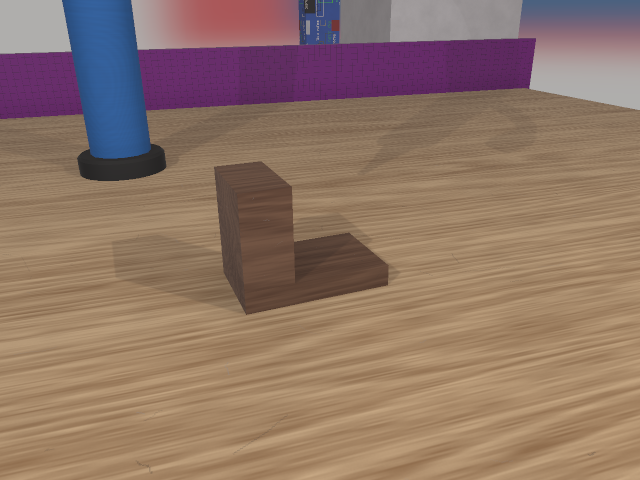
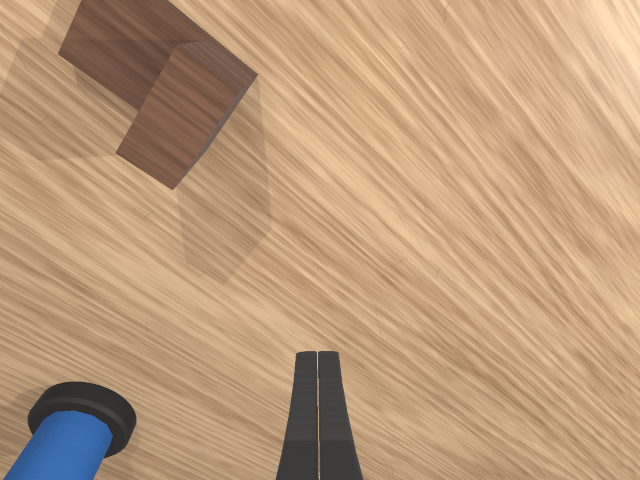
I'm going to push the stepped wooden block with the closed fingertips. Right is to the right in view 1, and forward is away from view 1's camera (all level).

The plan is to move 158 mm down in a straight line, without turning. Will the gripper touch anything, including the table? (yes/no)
no
